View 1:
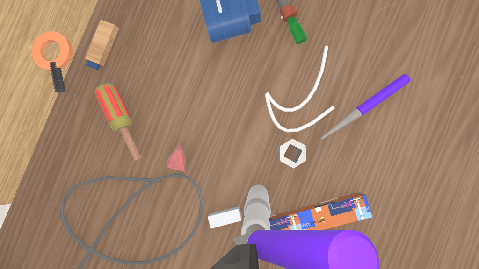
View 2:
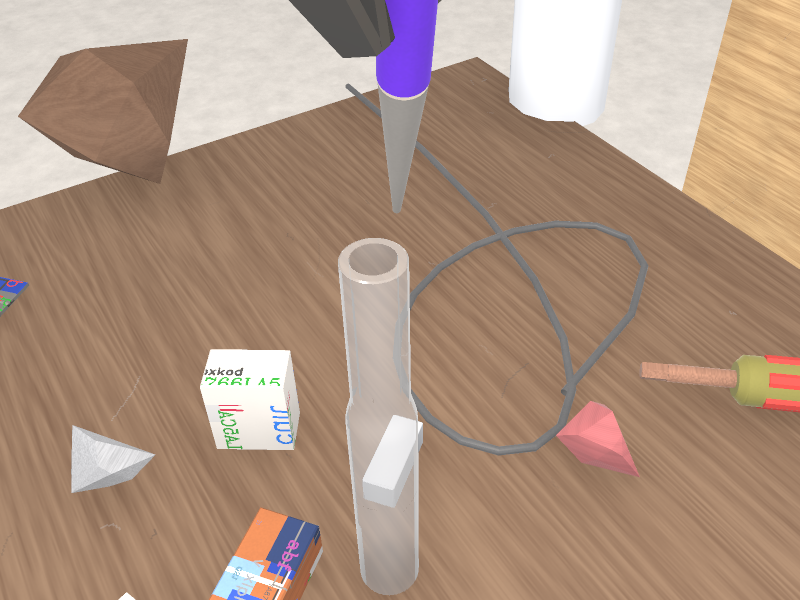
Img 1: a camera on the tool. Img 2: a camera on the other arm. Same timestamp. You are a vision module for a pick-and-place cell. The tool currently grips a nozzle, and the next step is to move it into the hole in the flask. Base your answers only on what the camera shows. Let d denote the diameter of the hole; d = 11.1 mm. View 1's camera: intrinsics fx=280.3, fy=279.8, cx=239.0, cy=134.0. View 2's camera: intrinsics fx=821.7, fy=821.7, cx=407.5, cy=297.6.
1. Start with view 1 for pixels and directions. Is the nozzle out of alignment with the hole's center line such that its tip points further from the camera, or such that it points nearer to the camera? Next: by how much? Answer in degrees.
further, 18°
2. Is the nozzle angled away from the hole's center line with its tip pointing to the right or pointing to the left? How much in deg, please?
left, 13°
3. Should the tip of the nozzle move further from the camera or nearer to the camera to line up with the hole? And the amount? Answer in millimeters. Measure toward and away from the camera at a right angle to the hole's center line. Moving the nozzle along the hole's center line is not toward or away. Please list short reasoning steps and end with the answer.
View 1: tip at (234, 239), hole at (255, 234)
View 2: tip at (396, 209), hole at (373, 259)
Let g be the gap along the axis, d the offset away from view 1's camera, and s the offset to the right in view 1
s ≈ -10.1 mm
In view 1 it looks 3.5 mm out along the axis: 0.28 g + 0.95 d + 0.11 s = 3.5
In view 2 it looks 10.8 mm out along the axis: 0.76 g + 0.49 d - 0.42 s = 10.8
Solving: g = 6.8 mm, d = 2.9 mm
Final answer: nearer, 2.9 mm
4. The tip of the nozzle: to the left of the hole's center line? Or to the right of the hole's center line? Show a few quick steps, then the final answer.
Tip at (234, 239), hole at (255, 234)
Gap along the axis ≈ 6.8 mm
Pushed straight in, it lands at (236, 235)
Its miss has a component of 19.2 px to the left
Scale that way ≈ 1.9 px/mm
Offset = 19.2 / 1.9 = 10.1 mm
Final answer: left
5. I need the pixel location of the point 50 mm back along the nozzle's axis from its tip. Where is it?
(263, 244)
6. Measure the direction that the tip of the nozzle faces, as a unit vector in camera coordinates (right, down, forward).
[-0.21, 0.32, 0.92]
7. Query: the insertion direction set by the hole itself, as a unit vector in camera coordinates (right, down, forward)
[0.08, 0.06, 1.00]
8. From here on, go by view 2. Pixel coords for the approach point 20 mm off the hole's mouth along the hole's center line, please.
(369, 185)
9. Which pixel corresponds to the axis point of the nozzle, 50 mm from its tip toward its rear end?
(404, 59)
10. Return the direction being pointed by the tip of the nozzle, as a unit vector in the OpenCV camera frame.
[-0.04, 0.41, 0.91]
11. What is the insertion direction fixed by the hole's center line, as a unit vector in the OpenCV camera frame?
[0.01, 0.73, 0.68]
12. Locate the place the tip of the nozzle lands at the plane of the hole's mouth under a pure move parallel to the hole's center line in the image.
(397, 233)
